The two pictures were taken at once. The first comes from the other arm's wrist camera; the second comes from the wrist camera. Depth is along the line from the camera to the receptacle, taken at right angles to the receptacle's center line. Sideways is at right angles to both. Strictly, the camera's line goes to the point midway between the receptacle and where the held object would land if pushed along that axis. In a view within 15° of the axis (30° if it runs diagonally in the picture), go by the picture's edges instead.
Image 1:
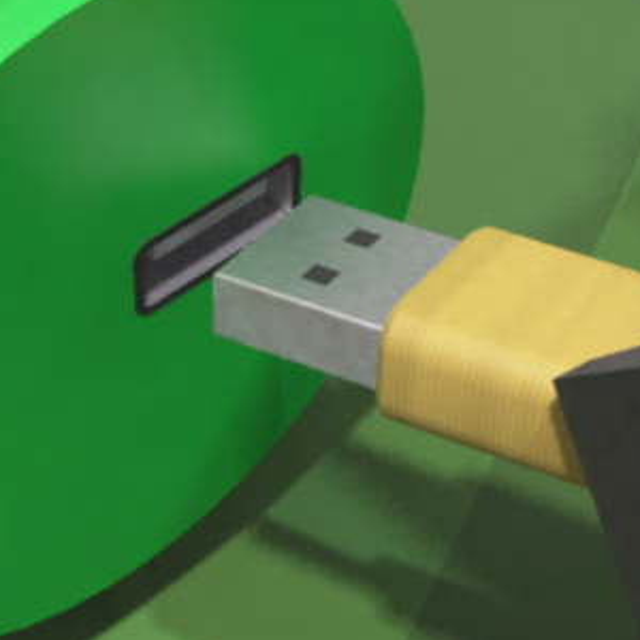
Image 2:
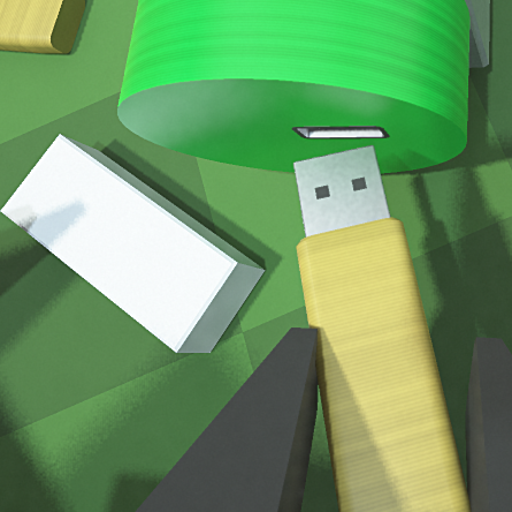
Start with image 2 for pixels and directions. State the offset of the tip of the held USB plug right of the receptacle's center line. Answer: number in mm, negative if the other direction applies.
-0.6
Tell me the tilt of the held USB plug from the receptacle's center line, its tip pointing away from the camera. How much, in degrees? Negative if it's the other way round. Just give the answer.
12
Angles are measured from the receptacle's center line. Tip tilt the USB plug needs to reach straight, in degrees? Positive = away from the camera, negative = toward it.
-12°
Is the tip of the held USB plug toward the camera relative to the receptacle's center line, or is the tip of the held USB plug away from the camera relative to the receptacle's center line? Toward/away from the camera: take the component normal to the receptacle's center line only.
toward
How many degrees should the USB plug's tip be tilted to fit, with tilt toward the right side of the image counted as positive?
15°
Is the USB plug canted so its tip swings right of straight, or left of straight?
Left
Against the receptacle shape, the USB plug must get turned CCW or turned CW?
CCW
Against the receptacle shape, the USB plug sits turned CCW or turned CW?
CW
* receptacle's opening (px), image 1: (219, 234)
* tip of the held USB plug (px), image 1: (261, 261)
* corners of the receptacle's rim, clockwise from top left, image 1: (142, 253), (291, 161), (290, 216), (145, 308)
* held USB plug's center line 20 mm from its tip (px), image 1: (551, 356)
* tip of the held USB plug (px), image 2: (335, 158)
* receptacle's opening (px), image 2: (341, 132)
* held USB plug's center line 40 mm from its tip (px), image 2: (393, 450)
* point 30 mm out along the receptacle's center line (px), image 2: (323, 342)
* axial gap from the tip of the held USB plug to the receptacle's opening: 4.4 mm
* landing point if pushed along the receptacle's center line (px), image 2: (337, 130)
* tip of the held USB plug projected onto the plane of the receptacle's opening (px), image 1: (216, 225)
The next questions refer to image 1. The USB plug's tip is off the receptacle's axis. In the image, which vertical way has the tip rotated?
Down
